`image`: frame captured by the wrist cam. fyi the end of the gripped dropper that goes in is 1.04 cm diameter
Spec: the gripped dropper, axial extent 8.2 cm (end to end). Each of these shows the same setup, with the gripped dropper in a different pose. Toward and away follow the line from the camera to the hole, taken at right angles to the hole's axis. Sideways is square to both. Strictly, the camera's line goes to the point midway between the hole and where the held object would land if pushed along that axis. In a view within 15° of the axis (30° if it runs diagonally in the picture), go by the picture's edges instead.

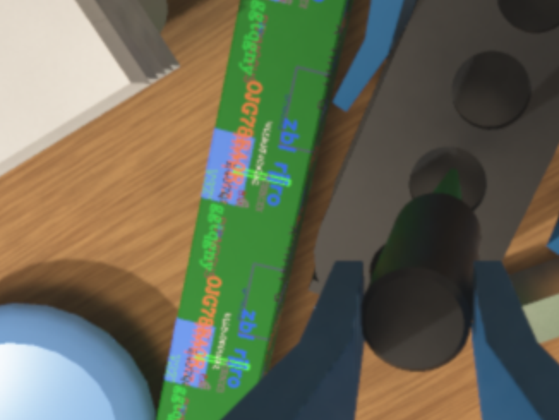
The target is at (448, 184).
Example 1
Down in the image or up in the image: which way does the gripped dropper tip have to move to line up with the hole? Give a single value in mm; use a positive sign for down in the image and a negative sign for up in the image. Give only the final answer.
6

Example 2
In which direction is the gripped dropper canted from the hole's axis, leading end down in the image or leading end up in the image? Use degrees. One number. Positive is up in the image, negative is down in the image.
0
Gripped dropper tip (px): (453, 173)
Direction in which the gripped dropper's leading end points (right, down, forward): [0.10, -0.26, 0.96]

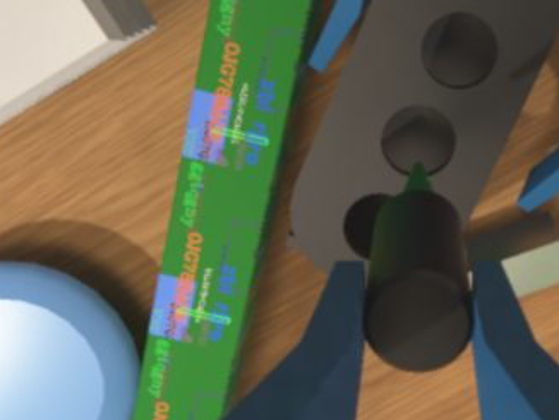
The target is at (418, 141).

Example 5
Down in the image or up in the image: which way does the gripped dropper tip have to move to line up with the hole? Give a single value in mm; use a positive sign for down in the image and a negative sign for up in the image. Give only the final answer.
0

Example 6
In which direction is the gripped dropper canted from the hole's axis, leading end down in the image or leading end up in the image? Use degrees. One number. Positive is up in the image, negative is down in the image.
0
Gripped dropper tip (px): (418, 166)
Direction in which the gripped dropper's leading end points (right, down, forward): [0.00, -0.28, 0.96]

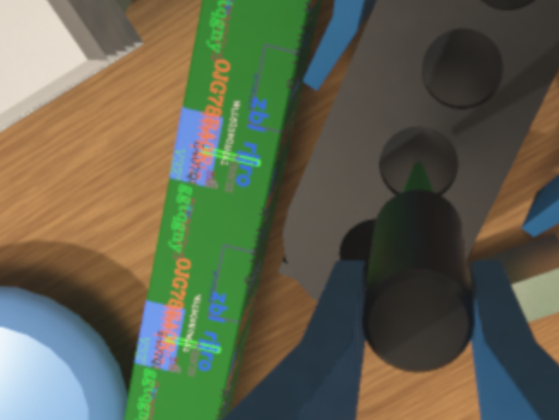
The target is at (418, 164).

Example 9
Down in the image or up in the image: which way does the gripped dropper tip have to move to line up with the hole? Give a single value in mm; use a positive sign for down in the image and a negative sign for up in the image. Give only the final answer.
2

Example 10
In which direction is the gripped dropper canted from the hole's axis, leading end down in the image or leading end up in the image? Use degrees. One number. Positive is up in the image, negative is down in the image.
0
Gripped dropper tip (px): (418, 166)
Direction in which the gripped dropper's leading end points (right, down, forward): [0.00, -0.28, 0.96]

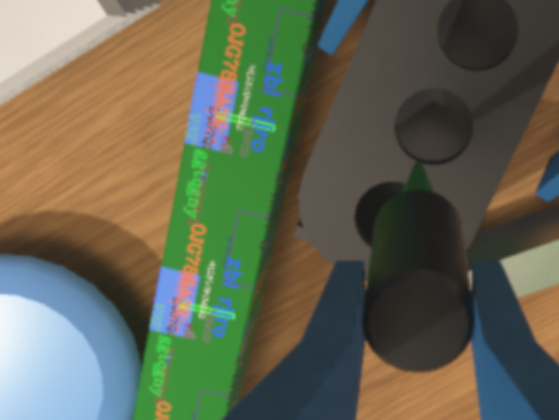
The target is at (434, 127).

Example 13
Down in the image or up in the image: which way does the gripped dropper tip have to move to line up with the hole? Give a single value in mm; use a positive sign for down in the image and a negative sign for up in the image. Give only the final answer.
-6

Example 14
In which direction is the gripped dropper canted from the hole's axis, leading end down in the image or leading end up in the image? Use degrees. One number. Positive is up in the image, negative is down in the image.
0
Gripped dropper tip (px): (418, 166)
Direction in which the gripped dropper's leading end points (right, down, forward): [0.00, -0.28, 0.96]

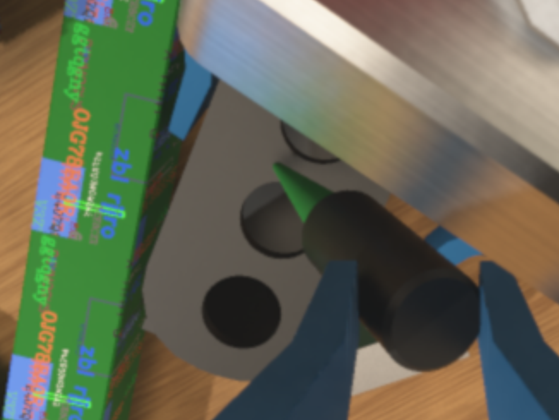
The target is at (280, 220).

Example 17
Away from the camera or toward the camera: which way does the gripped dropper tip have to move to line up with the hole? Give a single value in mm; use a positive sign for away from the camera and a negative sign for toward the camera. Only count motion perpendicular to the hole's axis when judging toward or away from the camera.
12
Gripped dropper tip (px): (277, 166)
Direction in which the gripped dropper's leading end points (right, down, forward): [-0.40, -0.28, 0.87]

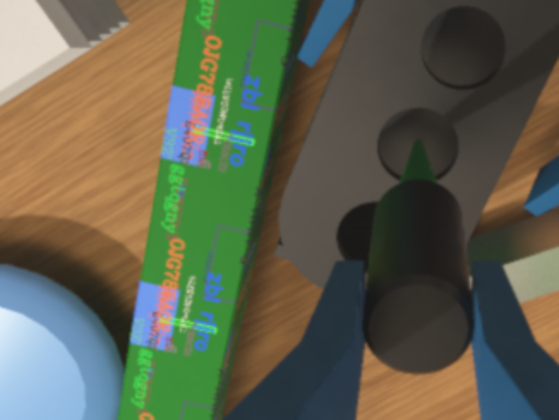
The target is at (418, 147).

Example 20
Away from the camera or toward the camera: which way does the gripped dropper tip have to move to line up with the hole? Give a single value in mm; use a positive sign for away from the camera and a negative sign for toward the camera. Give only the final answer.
2

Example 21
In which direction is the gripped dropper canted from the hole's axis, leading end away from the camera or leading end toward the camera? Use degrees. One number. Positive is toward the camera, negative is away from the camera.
0
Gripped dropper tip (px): (418, 143)
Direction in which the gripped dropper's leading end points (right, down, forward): [0.00, -0.35, 0.94]
